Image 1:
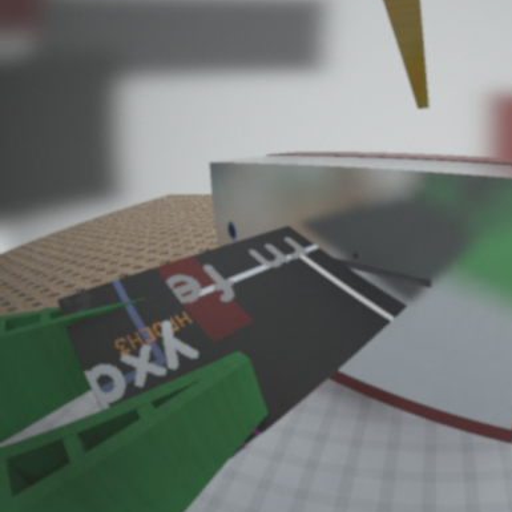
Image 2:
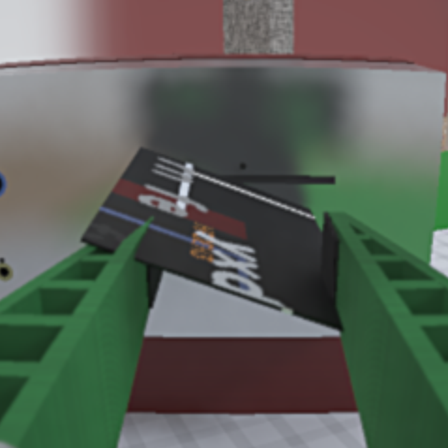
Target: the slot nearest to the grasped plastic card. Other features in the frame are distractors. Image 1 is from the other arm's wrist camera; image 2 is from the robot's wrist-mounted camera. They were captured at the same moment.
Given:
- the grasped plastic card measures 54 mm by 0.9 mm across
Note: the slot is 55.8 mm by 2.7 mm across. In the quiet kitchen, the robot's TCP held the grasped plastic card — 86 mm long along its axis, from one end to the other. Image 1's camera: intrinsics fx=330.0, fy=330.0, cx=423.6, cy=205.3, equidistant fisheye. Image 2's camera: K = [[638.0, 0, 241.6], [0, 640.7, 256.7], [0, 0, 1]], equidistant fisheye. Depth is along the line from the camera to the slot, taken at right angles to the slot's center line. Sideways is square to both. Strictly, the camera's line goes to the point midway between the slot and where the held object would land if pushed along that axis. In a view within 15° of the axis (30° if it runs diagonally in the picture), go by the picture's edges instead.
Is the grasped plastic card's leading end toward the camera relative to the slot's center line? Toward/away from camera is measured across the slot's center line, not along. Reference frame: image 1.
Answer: no

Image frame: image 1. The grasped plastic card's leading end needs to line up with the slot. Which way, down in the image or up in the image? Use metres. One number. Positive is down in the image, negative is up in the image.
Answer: 0.0033

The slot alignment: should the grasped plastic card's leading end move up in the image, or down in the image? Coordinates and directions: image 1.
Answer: down

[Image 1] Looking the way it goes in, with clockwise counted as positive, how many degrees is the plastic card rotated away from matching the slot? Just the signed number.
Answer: +21

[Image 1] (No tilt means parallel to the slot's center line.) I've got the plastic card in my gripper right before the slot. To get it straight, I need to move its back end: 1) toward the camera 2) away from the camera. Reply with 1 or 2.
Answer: 2

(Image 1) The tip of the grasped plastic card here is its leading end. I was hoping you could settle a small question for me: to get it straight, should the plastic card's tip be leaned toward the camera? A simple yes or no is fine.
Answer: Yes

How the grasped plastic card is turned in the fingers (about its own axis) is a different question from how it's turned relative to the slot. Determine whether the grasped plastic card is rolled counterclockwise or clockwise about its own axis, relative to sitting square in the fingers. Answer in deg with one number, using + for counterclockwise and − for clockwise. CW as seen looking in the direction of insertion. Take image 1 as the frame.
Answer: -21
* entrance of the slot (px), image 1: [356, 266]
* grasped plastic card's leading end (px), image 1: [341, 263]
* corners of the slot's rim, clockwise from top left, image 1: [299, 248], [431, 280], [431, 288], [300, 254]
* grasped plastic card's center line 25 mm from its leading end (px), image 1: [290, 290]
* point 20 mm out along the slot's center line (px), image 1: [316, 288]
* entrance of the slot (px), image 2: [243, 179]
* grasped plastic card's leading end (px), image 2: [226, 178]
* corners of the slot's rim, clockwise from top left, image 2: [150, 175], [335, 175], [335, 184], [150, 184]
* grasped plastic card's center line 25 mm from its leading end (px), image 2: [227, 200]
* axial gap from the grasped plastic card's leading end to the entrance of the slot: 0.0019 m
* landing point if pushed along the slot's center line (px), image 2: [226, 177]
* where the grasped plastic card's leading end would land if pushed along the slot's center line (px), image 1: [345, 262]
